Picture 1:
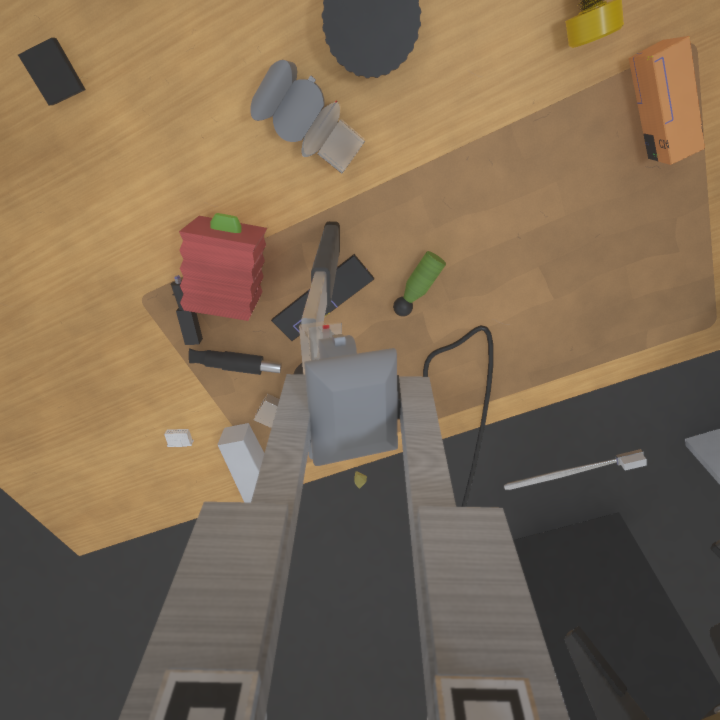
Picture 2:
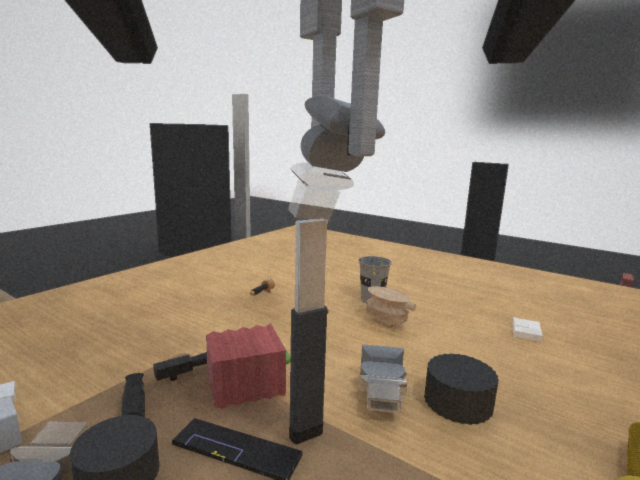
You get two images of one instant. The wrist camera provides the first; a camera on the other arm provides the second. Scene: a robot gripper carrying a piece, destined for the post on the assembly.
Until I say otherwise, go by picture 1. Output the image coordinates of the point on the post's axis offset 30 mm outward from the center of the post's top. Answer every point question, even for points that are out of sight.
(301, 371)
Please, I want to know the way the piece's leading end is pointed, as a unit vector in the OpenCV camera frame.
[-0.31, -0.34, 0.89]
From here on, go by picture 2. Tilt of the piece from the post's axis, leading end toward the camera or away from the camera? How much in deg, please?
away, 12°
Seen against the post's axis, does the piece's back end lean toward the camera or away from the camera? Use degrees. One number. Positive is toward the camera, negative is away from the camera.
+12
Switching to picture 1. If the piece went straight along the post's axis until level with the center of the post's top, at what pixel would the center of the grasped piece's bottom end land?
(314, 344)
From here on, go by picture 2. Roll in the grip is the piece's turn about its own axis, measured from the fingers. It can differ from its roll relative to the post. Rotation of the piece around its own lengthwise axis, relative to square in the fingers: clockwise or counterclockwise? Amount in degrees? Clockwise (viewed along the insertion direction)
counterclockwise, 3°
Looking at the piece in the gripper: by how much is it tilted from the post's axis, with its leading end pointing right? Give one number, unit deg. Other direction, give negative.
-18
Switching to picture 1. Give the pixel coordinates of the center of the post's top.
(309, 338)
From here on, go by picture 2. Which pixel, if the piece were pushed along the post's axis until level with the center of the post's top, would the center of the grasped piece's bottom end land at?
(308, 221)
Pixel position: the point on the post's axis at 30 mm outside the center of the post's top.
(312, 175)
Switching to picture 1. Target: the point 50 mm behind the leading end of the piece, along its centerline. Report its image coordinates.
(342, 390)
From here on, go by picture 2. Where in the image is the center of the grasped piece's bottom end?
(308, 215)
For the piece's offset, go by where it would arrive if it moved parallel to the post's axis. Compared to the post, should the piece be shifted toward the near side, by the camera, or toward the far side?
Toward the far side, 4 mm.
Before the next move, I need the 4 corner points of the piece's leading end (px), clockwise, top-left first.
(287, 208), (321, 212), (329, 221), (295, 218)
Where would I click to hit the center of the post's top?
(311, 220)
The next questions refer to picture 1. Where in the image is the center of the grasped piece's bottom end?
(313, 349)
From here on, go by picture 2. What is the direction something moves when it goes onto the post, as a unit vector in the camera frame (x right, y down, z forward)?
[-0.03, 0.97, 0.26]
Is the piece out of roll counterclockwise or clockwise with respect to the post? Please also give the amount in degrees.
counterclockwise, 2°
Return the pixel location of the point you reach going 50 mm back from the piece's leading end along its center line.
(335, 142)
